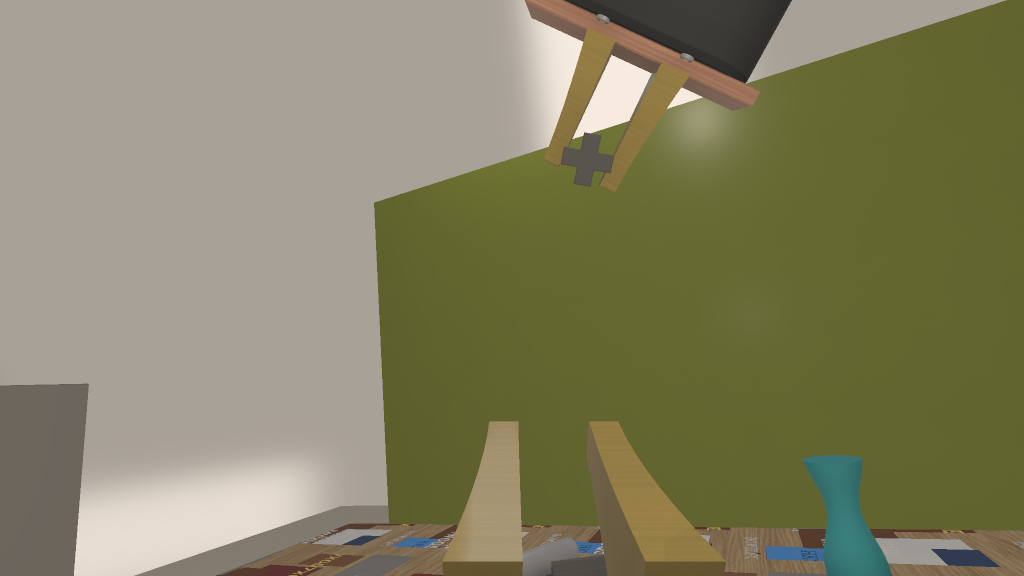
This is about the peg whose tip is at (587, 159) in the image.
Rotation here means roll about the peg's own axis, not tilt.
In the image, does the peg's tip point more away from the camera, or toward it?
toward
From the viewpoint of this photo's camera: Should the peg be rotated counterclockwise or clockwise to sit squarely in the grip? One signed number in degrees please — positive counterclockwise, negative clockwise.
-14
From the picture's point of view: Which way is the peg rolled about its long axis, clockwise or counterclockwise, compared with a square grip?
counterclockwise
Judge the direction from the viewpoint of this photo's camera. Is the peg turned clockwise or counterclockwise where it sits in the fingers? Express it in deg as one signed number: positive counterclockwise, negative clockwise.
14
